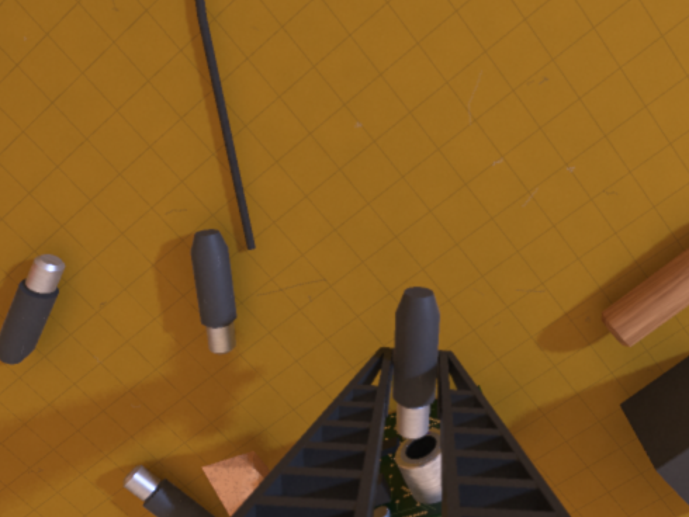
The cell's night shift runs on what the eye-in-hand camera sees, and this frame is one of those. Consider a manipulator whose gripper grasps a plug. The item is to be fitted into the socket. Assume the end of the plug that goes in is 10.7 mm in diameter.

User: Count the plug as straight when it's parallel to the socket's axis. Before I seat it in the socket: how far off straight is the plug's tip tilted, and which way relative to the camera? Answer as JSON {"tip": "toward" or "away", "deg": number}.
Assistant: {"tip": "away", "deg": 7}
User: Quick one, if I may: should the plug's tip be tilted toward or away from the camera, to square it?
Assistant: Toward
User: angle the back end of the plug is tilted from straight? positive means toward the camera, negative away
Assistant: +7°
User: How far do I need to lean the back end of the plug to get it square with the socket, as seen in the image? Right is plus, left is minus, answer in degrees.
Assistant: -23°
